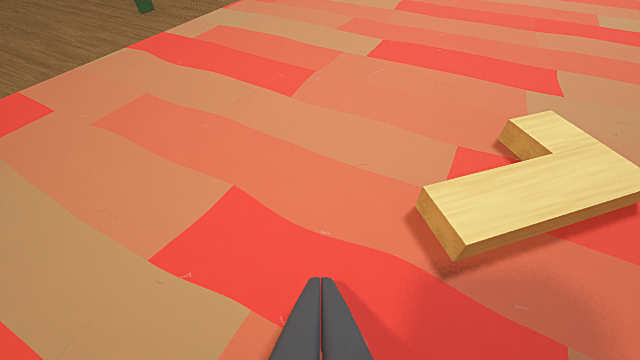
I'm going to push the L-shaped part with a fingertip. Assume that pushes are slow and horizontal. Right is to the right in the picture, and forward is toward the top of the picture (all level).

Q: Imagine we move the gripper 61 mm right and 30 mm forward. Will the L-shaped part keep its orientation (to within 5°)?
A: Yes.

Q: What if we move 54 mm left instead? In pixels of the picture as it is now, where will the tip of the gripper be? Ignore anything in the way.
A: (167, 282)

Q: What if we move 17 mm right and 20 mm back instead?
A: (375, 346)
